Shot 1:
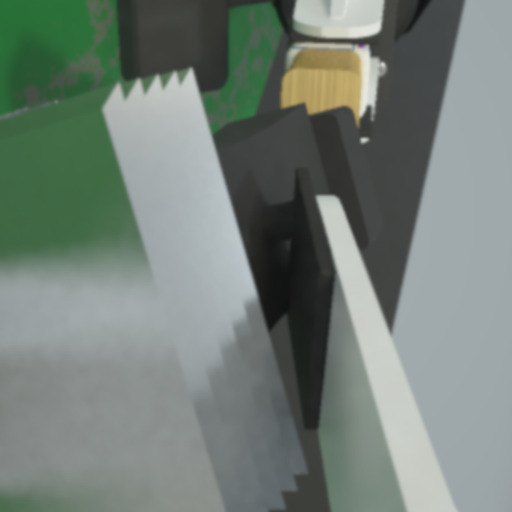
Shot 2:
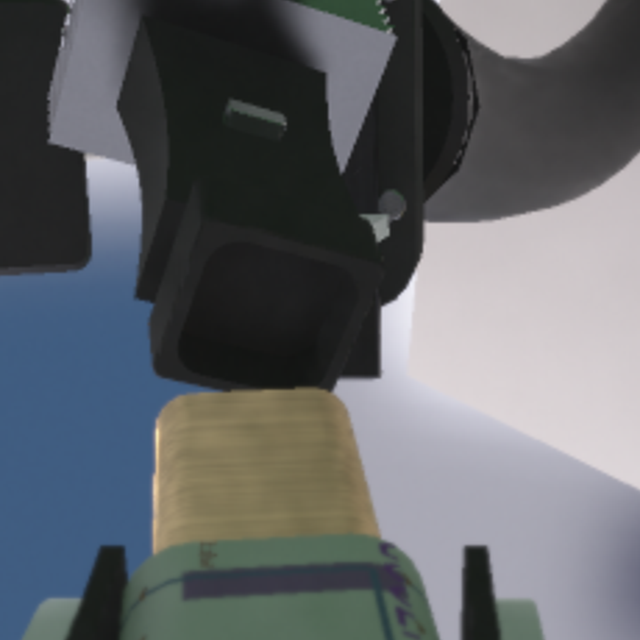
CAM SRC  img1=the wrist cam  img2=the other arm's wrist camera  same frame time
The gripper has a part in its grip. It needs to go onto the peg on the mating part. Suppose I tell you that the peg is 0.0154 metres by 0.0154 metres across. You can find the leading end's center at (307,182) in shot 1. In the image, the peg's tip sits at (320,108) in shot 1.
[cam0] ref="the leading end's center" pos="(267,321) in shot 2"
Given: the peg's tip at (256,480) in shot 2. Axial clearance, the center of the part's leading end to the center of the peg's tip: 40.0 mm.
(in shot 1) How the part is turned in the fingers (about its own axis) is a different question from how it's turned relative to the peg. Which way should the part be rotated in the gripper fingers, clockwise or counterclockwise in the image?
Clockwise
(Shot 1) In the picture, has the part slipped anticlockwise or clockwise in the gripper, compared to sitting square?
anticlockwise
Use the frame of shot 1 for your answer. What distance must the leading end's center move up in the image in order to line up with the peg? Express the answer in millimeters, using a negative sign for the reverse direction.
3.0
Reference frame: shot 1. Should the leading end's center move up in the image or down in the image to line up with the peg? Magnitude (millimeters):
3.0 mm up
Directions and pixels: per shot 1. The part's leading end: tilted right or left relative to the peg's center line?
right
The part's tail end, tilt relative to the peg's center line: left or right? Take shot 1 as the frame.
left
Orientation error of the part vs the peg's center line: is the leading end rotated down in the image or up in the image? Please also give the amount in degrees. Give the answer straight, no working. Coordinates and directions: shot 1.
3 degrees down
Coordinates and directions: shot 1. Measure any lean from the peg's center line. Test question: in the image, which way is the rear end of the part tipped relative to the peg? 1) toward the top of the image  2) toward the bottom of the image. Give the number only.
1
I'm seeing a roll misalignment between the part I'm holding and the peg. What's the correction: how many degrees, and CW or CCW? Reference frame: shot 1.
20° CW
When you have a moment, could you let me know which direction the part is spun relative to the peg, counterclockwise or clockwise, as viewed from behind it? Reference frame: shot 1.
Counterclockwise
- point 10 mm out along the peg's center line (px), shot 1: (317,119)
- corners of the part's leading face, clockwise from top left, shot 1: (232,134), (352,103), (386,232), (266,253)
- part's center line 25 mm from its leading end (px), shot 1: (241,224)
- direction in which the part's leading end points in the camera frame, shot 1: [0.44, -0.25, 0.86]
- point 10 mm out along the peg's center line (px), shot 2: (251,432)
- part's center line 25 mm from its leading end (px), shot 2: (243,198)
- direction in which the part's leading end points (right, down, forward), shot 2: [0.17, 0.72, -0.67]
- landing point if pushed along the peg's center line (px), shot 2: (293,480)
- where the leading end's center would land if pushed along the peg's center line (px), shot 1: (320,123)
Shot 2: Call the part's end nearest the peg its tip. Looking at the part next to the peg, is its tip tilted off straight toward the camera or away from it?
Its tip is tilted off away from the camera.
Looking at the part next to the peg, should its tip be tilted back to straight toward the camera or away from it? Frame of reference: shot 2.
Its tip should be tilted back toward the camera.
